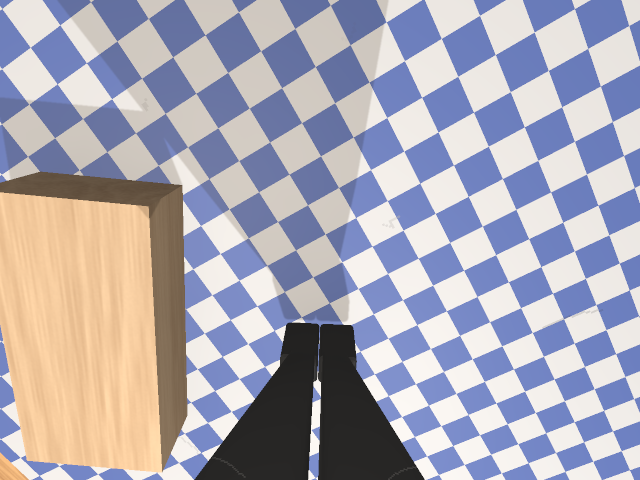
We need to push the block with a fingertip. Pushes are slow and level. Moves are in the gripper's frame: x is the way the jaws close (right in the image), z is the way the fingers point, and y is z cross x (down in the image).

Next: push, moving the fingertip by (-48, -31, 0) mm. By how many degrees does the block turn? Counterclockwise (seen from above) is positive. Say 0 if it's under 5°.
23

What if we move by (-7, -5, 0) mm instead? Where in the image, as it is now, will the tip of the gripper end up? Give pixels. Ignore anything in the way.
(297, 318)

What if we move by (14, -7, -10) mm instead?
(372, 337)
